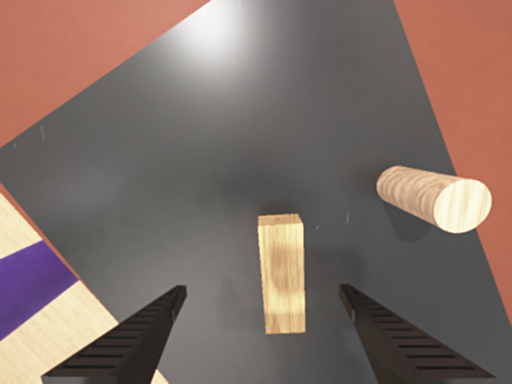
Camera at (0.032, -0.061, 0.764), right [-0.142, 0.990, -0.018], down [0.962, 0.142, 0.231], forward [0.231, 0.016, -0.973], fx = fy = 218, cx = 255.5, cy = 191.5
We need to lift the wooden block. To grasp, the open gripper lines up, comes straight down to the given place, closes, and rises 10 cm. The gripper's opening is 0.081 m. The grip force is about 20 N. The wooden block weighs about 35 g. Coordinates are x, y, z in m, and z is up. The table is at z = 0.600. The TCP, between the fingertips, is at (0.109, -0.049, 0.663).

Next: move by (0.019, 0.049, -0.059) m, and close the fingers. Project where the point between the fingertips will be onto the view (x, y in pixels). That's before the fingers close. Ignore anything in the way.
(317, 269)

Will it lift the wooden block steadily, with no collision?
No.
